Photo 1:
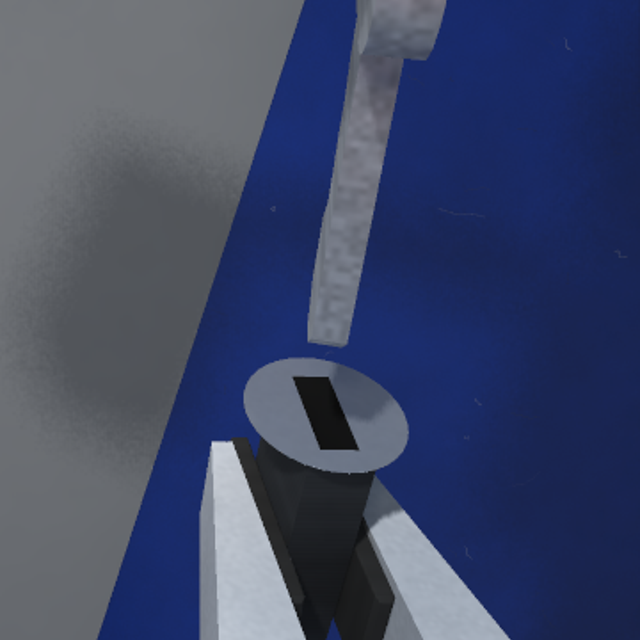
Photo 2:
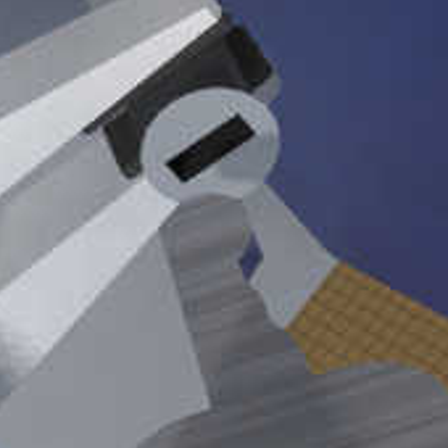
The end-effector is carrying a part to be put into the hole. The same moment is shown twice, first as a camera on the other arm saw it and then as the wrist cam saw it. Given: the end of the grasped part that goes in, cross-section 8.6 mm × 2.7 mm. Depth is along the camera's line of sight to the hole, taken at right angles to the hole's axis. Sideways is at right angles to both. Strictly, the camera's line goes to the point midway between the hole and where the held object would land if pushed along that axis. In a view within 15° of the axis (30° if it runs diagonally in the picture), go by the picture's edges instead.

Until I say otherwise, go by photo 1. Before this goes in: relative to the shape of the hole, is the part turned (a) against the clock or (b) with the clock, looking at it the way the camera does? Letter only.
b

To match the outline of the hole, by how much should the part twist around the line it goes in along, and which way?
Anticlockwise, 17°.

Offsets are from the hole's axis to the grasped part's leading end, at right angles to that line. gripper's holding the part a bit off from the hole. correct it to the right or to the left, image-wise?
to the right

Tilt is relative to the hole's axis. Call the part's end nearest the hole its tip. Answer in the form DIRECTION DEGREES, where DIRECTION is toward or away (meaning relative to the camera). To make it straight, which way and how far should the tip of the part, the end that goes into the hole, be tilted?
toward 2

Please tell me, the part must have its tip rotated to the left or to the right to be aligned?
To the left.

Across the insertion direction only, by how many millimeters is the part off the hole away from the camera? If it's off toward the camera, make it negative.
-3.7 mm

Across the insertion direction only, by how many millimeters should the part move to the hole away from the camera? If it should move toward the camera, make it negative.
+3.7 mm
